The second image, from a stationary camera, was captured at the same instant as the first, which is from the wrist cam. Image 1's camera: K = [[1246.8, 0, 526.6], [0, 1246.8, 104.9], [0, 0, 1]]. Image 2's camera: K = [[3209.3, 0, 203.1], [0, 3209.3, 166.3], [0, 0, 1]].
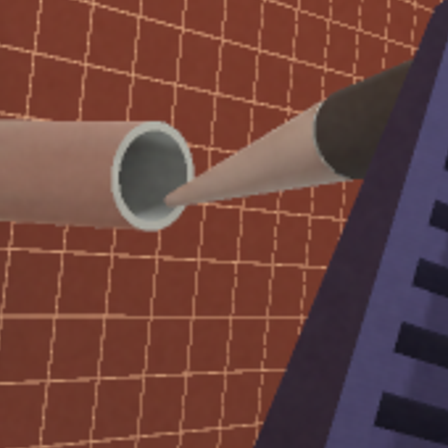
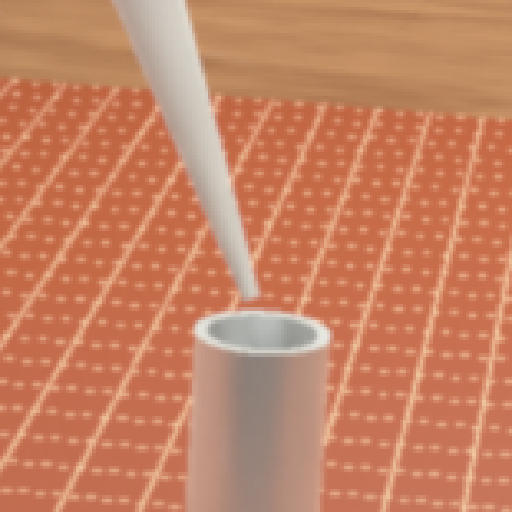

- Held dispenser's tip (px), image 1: (171, 200)
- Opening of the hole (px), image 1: (154, 175)
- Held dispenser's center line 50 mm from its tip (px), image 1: (335, 140)
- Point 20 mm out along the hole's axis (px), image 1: (252, 179)
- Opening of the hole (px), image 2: (262, 332)
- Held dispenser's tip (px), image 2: (250, 298)
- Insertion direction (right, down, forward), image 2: [-0.05, 0.96, 0.27]
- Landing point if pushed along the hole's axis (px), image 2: (248, 340)
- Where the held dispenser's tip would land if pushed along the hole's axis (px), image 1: (145, 199)

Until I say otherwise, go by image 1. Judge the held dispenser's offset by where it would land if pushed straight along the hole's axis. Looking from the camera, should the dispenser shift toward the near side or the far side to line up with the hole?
Far side

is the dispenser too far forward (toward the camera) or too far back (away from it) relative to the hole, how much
too far forward, 1.5 mm

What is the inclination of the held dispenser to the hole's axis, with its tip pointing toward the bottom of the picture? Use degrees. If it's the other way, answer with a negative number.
+9.6

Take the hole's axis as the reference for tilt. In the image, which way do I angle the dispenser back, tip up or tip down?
Tip up

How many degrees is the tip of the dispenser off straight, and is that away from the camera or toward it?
22.8°, away from the camera

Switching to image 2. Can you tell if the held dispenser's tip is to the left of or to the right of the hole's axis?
Left

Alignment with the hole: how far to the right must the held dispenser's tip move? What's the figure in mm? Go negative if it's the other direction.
+1.7

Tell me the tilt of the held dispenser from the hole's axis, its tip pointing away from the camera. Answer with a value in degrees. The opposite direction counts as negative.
-11.6

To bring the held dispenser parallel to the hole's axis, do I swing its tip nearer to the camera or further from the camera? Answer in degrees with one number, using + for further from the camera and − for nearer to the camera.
+11.6
